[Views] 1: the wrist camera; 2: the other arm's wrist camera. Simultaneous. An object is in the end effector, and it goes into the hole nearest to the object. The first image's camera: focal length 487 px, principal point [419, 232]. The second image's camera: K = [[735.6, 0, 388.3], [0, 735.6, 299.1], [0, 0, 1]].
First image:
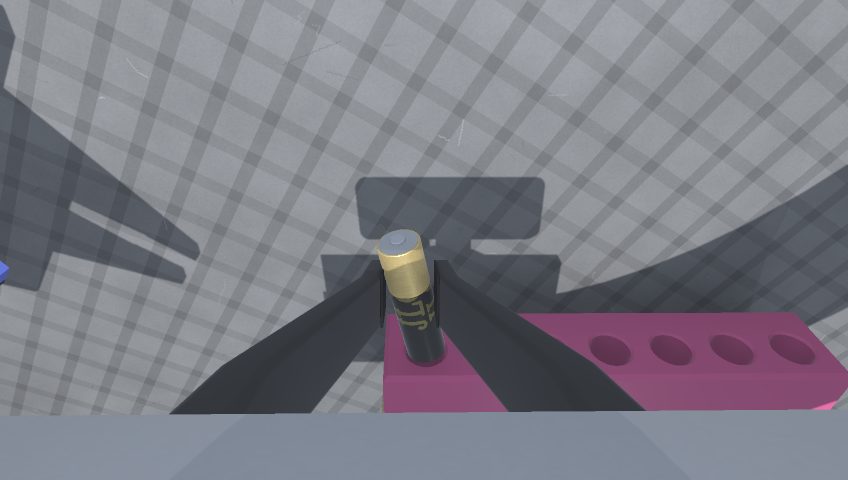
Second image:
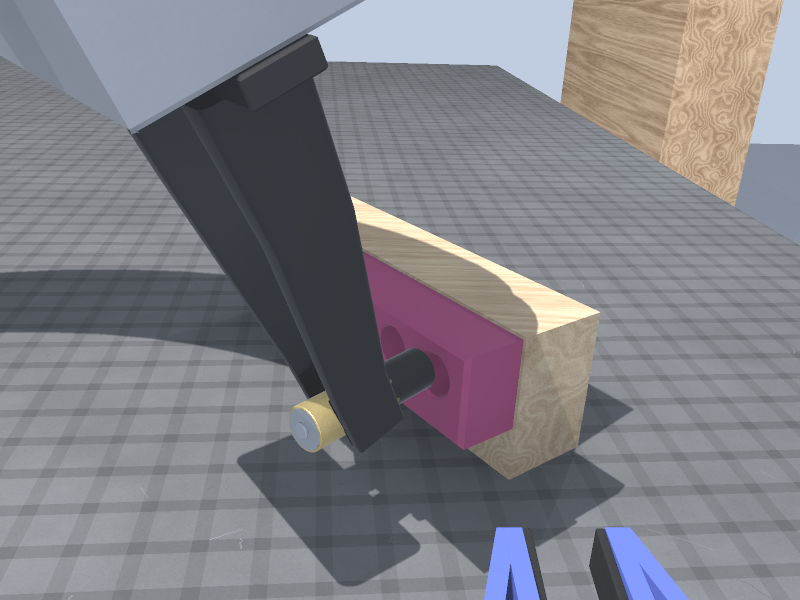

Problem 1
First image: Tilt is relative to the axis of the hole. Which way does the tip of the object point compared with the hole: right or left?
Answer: Right
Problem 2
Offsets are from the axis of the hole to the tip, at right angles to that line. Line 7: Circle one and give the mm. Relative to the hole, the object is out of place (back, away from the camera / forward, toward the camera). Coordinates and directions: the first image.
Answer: Forward, toward the camera, 5 mm
